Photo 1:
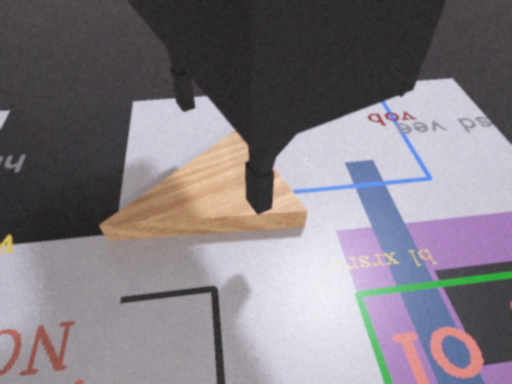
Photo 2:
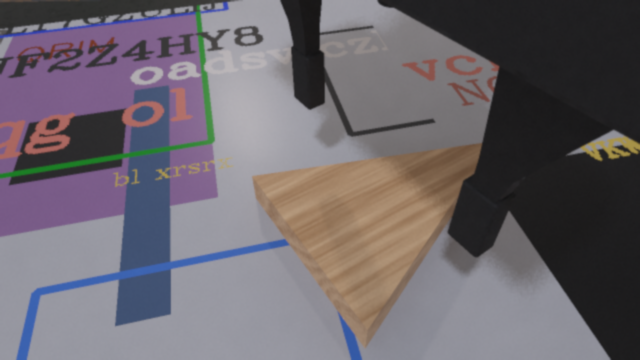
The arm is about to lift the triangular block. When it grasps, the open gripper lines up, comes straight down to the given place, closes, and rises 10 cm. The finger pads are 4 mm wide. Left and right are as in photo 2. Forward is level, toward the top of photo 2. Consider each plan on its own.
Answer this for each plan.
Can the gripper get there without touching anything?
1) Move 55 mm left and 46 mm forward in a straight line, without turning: Yes.
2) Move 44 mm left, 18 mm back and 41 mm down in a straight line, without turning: No.
